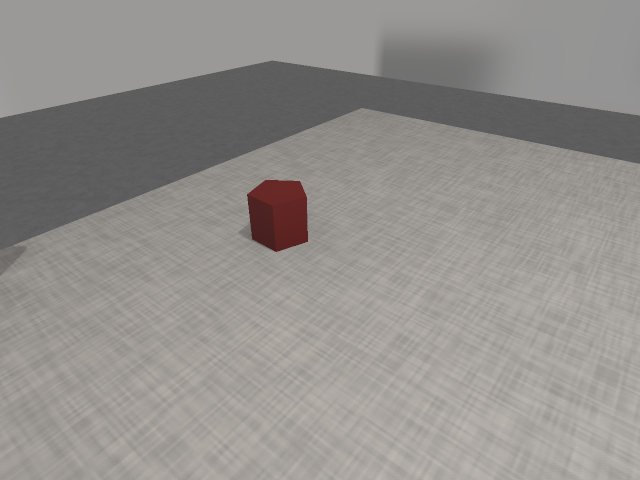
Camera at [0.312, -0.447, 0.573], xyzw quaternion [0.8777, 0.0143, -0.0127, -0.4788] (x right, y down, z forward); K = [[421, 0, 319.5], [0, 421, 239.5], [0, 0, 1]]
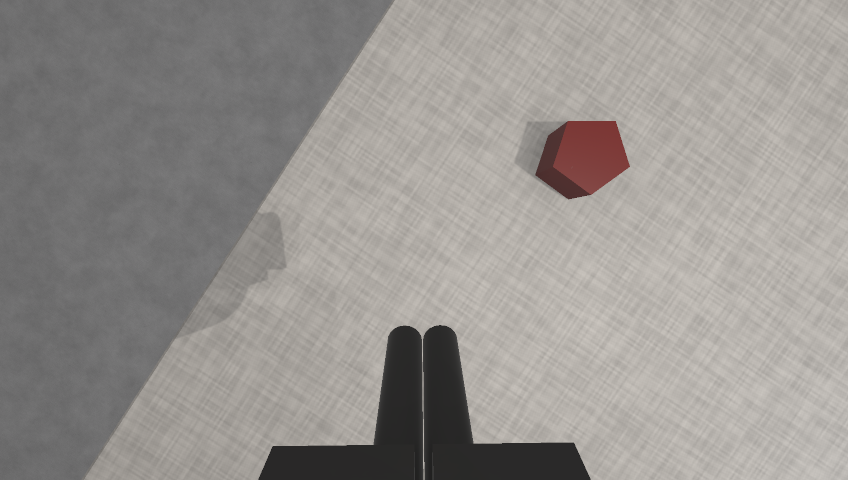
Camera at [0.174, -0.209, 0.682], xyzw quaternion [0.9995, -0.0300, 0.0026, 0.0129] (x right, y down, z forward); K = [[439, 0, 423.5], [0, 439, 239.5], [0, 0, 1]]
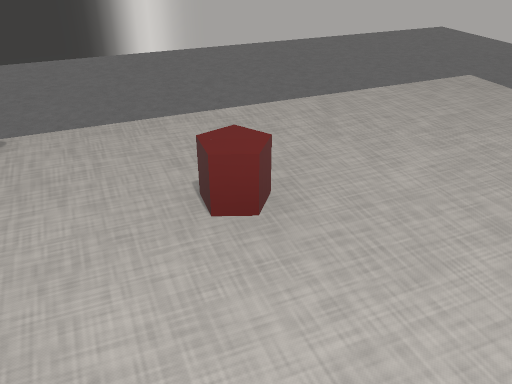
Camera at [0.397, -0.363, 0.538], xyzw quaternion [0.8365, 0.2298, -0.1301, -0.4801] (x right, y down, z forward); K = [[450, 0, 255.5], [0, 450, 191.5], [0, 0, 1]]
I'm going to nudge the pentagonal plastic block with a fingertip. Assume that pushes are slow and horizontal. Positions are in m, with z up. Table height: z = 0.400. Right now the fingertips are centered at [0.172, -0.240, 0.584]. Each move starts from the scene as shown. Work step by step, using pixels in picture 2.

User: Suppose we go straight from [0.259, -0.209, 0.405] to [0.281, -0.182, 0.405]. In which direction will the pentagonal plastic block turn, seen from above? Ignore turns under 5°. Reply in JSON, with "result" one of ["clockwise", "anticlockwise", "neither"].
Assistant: Center of mass: [579, 159]
Path: [556, 220] to [589, 175]
Looking along the push, its line passes 0.014 m right of the center of mass.
Pushing on the right turns it counterclockwise.
Answer: {"result": "anticlockwise"}

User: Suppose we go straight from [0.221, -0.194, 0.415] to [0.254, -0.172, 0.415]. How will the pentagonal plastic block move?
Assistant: Center of mass: [579, 159]
Path: [497, 199] to [549, 160]
Looking along the push, its line passes 0.010 m left of the center of mass.
Pushing on the left turns it clockwise.
Answer: It slides, and turns clockwise by about 15° (seen from above).

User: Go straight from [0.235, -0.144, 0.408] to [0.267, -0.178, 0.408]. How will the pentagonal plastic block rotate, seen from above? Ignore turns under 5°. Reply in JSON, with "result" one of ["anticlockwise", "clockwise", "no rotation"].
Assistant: Center of mass: [579, 159]
Path: [513, 118] to [567, 170]
Looking along the push, its line passes 0.006 m right of the center of mass.
Pushing on the right turns it counterclockwise.
Answer: {"result": "anticlockwise"}

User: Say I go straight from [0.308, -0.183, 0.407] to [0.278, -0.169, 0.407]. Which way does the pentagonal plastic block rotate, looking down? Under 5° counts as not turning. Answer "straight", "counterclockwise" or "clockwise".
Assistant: Center of mass: [579, 159]
Path: [632, 174] to [583, 154]
Looking along the push, its line passes 0.007 m right of the center of mass.
Pushing on the right turns it counterclockwise.
Answer: counterclockwise

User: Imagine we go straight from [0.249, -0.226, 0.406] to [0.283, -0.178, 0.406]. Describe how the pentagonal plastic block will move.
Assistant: Center of mass: [579, 159]
Path: [541, 248] to [592, 168]
Looking along the push, its line passes 0.013 m right of the center of mass.
Pushing on the right turns it counterclockwise.
Answer: It slides, and turns counterclockwise by about 55° (seen from above).
